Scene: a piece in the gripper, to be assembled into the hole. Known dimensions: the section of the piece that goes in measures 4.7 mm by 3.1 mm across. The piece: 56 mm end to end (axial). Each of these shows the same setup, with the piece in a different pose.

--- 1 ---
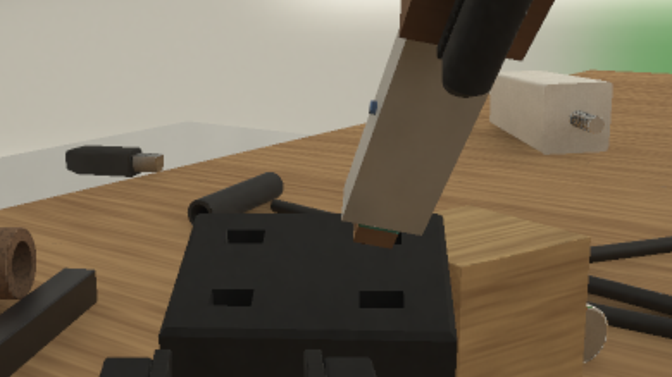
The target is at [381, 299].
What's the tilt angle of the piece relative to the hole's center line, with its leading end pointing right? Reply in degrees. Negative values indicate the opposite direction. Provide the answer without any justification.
-13.7
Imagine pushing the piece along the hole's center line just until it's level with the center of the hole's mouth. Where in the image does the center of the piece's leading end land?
[372, 295]

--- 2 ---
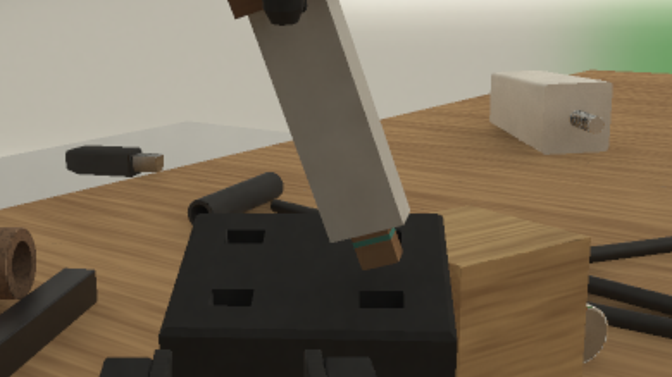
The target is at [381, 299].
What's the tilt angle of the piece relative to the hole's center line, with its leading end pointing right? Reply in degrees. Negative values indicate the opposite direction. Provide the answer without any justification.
18.7
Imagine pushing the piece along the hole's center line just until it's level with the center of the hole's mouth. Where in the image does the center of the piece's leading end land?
[382, 283]

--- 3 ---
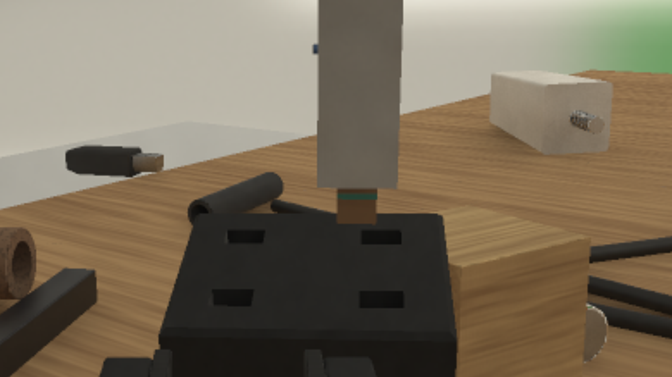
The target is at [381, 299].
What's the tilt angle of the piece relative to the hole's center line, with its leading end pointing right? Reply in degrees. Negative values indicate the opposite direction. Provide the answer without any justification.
-1.1
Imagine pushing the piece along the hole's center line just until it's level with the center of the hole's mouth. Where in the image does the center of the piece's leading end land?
[356, 281]

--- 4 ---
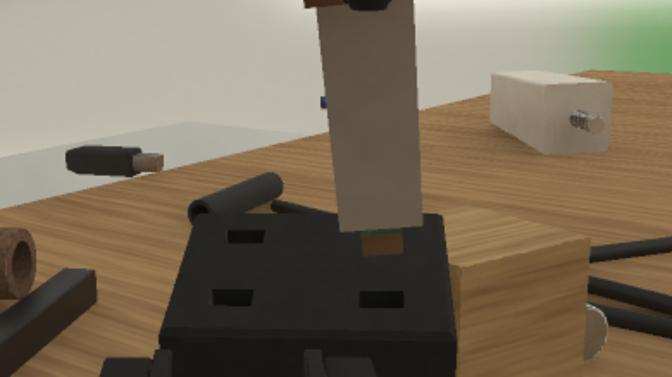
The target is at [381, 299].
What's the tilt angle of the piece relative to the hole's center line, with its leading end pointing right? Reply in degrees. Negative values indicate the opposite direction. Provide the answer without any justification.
3.6
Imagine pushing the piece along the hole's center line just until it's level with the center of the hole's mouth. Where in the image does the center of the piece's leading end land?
[382, 298]

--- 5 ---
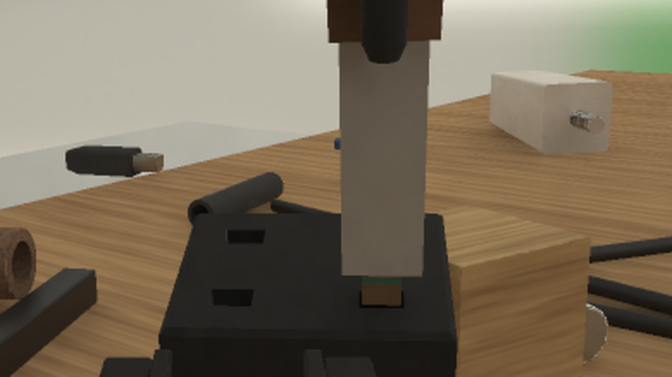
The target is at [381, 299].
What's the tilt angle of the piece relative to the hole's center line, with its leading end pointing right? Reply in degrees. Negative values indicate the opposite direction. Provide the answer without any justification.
0.0
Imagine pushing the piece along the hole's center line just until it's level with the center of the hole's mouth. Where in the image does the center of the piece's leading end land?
[381, 299]

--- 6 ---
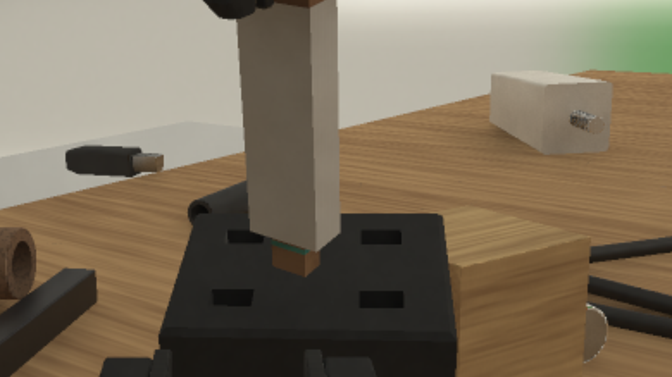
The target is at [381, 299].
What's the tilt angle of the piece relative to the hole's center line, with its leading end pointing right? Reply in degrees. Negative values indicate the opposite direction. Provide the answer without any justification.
-0.1
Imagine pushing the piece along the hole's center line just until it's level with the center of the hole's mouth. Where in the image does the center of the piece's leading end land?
[297, 300]

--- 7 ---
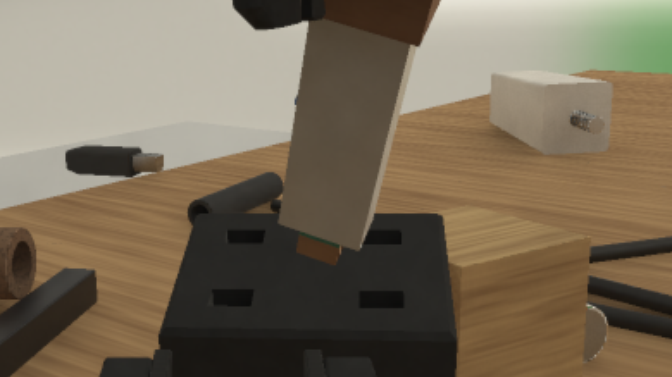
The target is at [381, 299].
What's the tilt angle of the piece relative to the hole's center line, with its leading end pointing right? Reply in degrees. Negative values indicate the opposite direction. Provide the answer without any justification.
-9.2
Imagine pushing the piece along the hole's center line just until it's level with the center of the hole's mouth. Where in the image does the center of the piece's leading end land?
[321, 321]

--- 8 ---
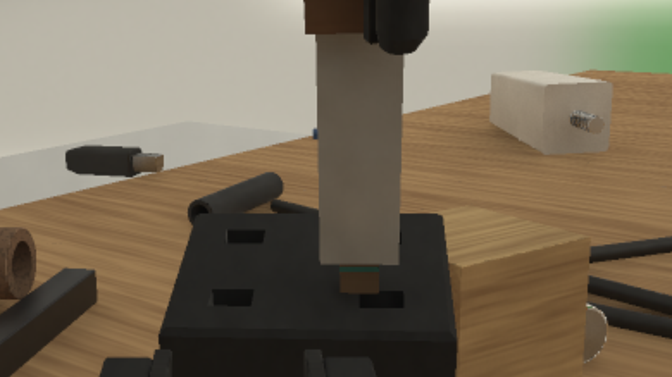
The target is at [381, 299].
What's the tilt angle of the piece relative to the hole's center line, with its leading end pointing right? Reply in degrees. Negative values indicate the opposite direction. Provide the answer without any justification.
-0.3
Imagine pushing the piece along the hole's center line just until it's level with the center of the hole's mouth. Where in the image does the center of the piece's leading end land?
[359, 287]
